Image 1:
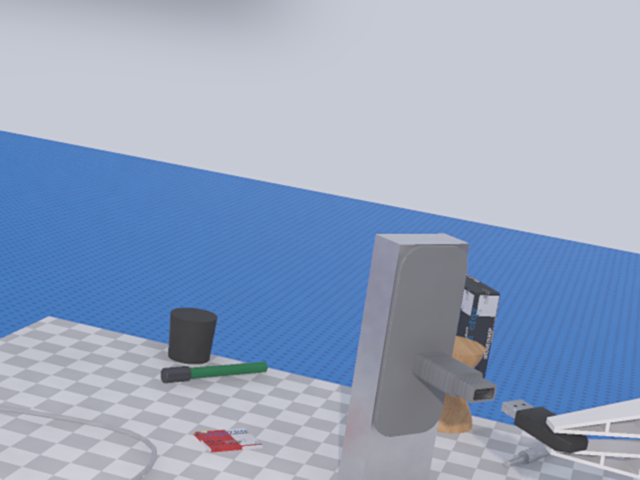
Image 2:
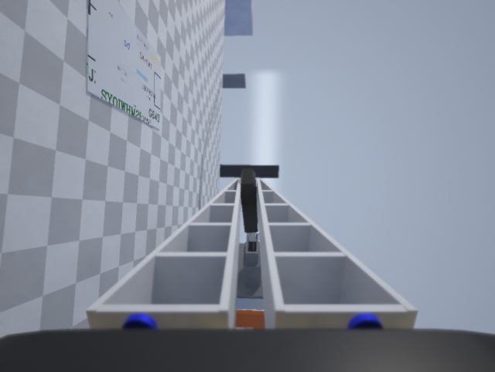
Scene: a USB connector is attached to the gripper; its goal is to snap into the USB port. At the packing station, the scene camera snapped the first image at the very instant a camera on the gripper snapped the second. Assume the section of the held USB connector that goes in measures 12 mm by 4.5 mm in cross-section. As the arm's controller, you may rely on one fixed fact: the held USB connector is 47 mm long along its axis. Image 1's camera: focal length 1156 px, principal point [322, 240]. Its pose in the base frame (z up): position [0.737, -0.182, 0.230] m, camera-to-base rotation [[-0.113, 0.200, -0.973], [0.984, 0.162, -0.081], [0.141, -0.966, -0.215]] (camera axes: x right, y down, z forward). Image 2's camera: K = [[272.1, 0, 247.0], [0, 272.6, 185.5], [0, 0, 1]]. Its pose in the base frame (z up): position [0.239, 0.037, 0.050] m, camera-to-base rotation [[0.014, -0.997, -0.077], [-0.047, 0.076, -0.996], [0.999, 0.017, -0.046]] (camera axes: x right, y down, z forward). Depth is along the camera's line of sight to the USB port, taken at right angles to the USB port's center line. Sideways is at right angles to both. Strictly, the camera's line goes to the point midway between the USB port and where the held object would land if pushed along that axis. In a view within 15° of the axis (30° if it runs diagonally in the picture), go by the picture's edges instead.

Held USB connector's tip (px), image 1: [510, 404]
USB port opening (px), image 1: [483, 393]
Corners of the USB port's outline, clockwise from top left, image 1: [475, 390], [493, 388], [492, 397], [473, 399]
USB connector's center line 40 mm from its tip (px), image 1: [569, 440]
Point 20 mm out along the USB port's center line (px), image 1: [511, 409]
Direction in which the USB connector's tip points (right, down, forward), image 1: [-0.53, -0.30, 0.79]
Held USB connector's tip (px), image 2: [252, 233]
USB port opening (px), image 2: [252, 242]
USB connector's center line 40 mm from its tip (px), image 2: [248, 185]
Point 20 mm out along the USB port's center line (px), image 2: [252, 224]
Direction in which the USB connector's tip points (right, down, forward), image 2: [0.06, 0.72, 0.69]
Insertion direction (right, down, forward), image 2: [0.02, 0.71, 0.70]
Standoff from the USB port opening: 16 mm
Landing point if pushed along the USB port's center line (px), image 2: [252, 247]
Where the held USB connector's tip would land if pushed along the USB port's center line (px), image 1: [489, 392]
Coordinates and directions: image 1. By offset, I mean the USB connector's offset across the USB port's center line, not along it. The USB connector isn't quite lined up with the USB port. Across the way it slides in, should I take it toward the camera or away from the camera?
toward
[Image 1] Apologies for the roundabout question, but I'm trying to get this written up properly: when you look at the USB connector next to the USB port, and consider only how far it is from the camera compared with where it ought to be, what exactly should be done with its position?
Move it closer to the camera
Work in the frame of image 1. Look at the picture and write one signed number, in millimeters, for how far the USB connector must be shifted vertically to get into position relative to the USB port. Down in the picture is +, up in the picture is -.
+2 mm
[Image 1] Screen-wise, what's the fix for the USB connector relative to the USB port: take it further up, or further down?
Take it further down on the screen.
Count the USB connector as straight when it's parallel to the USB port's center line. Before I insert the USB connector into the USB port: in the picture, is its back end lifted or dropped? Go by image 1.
Dropped
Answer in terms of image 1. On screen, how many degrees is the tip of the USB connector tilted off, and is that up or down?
2.5°, up
